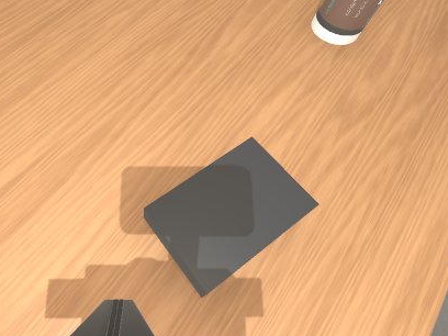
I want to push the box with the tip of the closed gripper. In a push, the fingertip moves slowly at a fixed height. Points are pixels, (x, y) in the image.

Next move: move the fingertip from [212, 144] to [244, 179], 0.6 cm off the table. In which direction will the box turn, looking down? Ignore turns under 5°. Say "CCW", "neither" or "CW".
CW
